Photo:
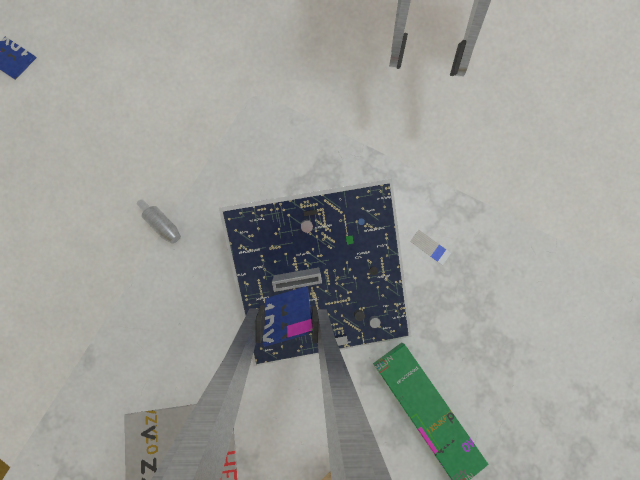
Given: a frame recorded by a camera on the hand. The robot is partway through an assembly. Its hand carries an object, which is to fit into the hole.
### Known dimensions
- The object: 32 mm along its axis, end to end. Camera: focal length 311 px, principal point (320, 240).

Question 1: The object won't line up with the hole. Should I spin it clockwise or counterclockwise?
Spin it 8° clockwise.

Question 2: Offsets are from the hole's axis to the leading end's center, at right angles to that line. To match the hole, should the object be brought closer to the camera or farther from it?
Closer

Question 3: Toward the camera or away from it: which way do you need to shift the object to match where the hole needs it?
Toward

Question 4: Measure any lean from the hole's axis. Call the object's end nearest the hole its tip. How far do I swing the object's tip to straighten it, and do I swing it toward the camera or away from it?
21°, away from the camera

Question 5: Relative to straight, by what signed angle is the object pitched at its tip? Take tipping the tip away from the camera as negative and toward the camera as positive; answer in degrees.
+21°

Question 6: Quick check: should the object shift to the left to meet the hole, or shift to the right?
It should shift to the right.

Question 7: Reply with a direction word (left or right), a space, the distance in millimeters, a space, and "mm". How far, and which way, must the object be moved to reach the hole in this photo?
right 5 mm

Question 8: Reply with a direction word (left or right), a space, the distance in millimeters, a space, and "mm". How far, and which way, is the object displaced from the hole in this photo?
left 5 mm

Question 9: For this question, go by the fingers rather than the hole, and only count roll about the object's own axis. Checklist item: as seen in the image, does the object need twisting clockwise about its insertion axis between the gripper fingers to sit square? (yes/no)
Yes

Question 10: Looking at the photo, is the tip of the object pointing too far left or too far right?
It's pointing too far left.

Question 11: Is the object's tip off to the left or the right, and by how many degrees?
The left, 5°

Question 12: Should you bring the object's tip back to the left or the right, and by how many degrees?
The right, 5°
